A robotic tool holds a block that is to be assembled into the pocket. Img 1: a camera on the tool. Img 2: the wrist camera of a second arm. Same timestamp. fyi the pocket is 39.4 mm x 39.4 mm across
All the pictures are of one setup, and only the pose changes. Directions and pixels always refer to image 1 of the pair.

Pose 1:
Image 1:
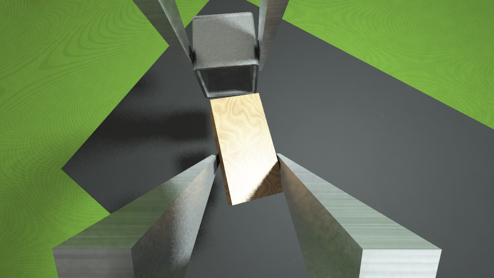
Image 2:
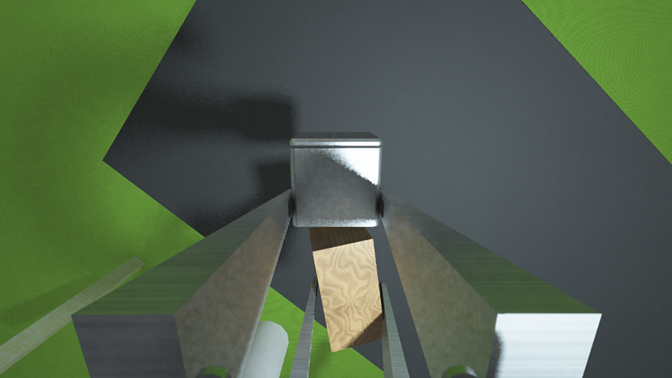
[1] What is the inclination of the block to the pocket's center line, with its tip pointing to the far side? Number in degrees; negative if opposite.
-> 0
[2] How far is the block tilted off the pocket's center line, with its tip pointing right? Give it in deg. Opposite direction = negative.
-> -8
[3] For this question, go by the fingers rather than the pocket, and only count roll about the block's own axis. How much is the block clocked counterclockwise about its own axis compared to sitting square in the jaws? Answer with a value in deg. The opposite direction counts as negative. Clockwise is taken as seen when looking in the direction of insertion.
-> -9
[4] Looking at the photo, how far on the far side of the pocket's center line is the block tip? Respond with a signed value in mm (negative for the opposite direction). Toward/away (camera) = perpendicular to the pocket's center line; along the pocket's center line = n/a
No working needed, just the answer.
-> 7
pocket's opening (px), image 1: [228, 83]

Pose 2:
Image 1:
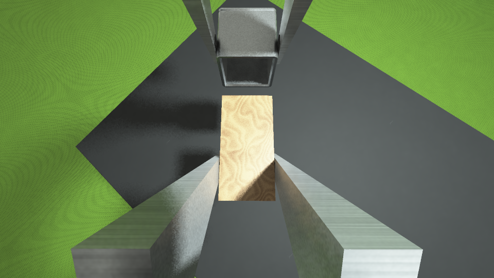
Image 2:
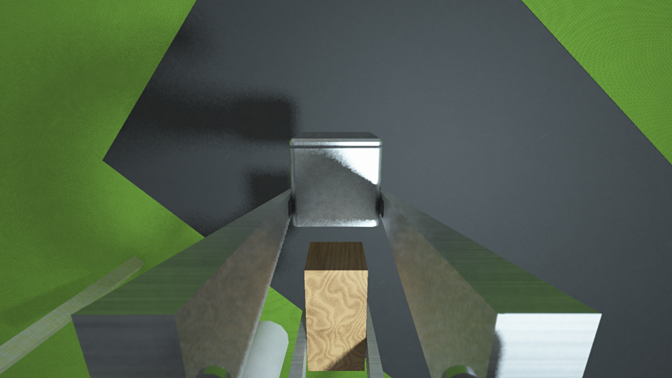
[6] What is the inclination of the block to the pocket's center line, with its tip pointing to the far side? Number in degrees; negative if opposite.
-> 0
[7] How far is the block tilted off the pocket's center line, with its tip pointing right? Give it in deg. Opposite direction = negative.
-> 0
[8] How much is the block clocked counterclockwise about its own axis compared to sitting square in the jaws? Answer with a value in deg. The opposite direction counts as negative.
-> 0
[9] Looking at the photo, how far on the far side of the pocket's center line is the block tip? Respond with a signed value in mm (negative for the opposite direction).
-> 0
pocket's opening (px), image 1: [247, 73]

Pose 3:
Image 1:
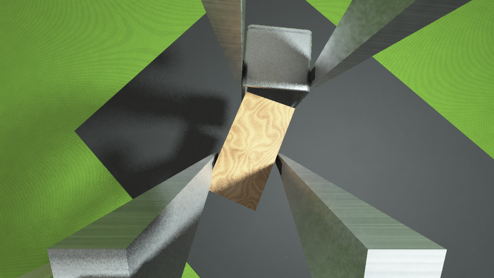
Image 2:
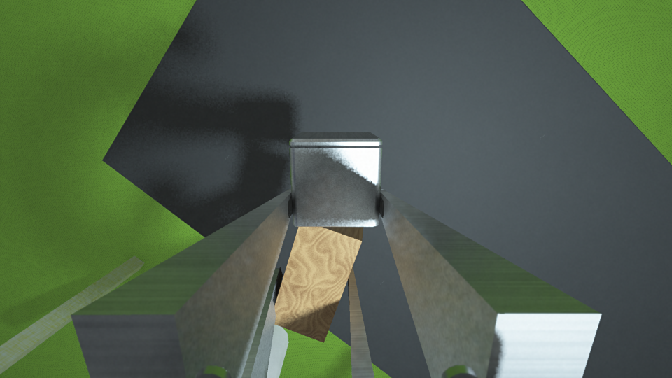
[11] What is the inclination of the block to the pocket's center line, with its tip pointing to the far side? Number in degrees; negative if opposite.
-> 2
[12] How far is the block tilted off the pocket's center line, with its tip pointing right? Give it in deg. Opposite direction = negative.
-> 17
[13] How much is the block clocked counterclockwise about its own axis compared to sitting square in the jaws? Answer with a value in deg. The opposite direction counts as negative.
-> 6
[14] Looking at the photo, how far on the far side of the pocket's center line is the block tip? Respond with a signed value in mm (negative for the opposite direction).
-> 3
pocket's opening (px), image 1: [271, 99]

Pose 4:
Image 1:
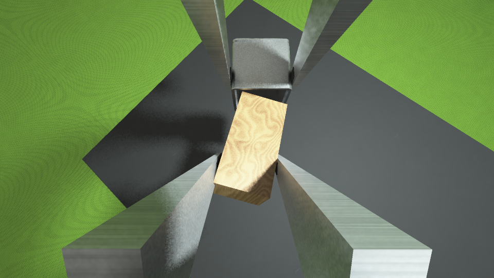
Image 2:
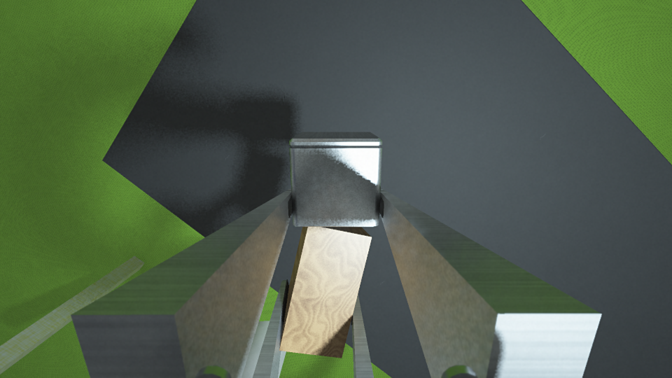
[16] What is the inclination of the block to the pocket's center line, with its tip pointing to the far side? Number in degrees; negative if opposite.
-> 13
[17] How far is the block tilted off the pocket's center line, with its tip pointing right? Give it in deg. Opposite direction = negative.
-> 13
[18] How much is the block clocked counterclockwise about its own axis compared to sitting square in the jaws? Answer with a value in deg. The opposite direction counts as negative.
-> -9
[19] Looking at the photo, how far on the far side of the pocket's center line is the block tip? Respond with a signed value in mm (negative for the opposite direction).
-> 0
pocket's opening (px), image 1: [260, 101]

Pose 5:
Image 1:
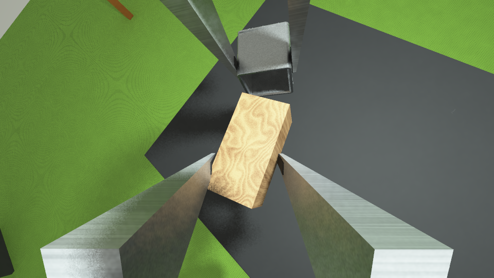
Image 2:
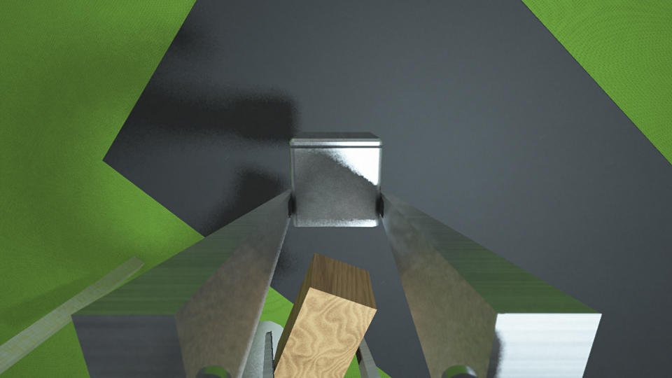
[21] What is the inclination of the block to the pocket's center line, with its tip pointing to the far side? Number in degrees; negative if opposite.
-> -2
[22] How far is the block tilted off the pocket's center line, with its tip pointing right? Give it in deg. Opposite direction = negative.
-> 21
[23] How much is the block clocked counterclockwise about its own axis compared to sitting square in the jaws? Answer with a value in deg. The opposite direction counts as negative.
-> 15
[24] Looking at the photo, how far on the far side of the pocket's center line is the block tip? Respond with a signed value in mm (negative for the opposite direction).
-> -21
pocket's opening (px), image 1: [267, 84]

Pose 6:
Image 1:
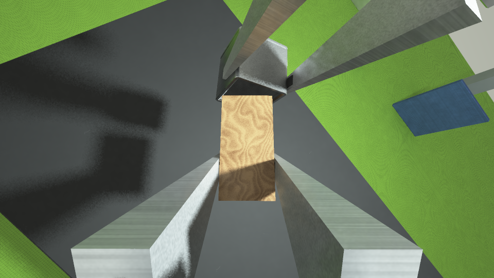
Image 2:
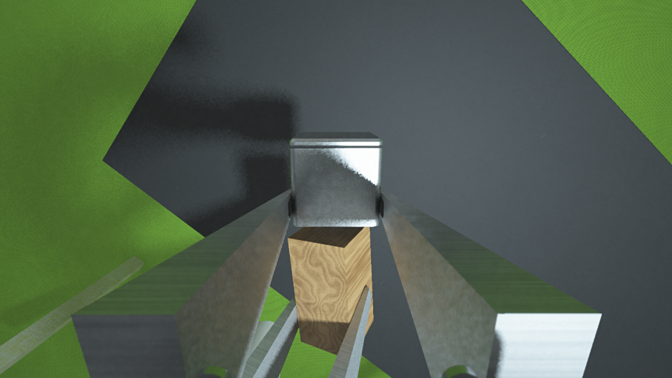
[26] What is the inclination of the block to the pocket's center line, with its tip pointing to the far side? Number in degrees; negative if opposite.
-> -1
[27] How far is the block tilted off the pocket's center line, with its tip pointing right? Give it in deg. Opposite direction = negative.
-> -4
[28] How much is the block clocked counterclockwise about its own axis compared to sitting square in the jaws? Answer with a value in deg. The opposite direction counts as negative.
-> 0
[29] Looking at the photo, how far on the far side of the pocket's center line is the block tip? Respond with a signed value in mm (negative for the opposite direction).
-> -5
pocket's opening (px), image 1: [249, 97]
